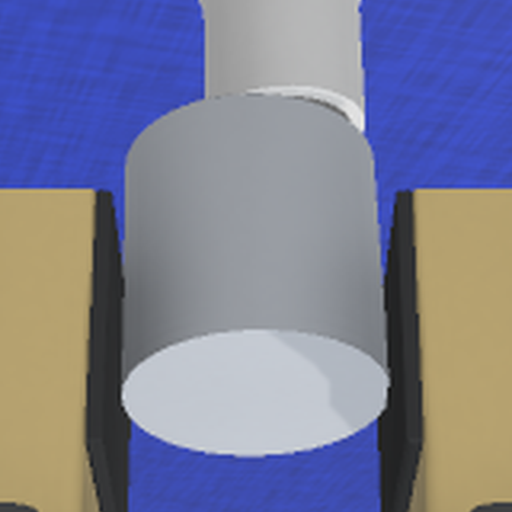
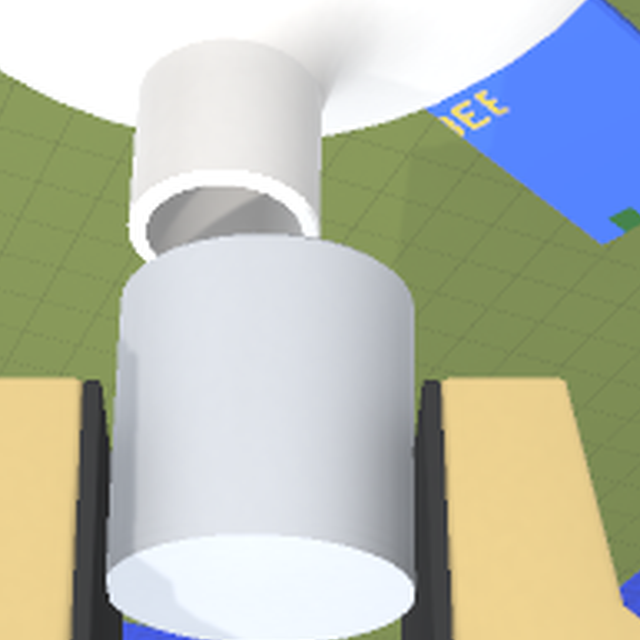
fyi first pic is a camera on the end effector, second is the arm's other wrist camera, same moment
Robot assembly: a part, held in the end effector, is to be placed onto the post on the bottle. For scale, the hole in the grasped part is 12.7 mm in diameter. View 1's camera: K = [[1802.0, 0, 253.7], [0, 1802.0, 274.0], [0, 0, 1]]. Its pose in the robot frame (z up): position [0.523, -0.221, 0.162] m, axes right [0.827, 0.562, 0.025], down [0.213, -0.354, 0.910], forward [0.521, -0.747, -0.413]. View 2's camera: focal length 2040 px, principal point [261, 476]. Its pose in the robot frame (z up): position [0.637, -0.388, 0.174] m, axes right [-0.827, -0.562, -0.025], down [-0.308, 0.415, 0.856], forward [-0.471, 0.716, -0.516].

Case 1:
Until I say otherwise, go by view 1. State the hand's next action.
Tilt the part's back end 7° further from the camera, pivoting on its leading end. Move the part 2.5 mm to the right and 1.7 mm further from the camera. Then slide it straight on.

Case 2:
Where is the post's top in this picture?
[285, 129]

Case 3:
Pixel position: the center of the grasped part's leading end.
[249, 166]

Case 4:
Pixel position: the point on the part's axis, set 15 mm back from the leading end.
[255, 361]

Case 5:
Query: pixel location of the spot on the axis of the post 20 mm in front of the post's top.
[295, 401]

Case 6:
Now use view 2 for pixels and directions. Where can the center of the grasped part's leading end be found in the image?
[267, 304]

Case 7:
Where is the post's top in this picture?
[224, 235]

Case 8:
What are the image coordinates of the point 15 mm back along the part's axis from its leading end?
[260, 550]

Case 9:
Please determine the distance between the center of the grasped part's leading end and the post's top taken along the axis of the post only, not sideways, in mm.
3.7 mm

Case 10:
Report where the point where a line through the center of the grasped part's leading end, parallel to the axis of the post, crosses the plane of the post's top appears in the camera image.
[269, 253]

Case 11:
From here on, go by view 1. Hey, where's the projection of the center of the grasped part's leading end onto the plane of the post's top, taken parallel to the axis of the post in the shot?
[248, 118]
